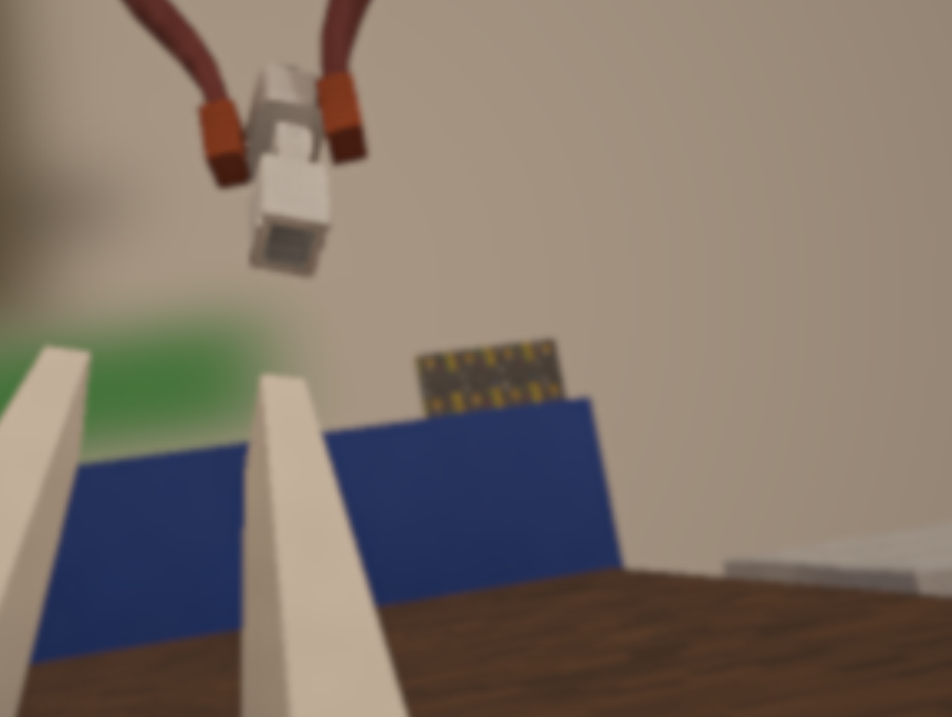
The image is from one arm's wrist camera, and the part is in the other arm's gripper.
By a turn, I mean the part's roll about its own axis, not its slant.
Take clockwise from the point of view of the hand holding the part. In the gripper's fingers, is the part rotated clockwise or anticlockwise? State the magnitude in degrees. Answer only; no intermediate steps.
anticlockwise, 26 deg
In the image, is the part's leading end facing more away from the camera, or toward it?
toward
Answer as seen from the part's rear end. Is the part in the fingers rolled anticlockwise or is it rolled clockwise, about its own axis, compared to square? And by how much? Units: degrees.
anticlockwise, 26 deg
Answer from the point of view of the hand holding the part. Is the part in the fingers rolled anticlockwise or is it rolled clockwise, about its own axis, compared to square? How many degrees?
anticlockwise, 26 deg
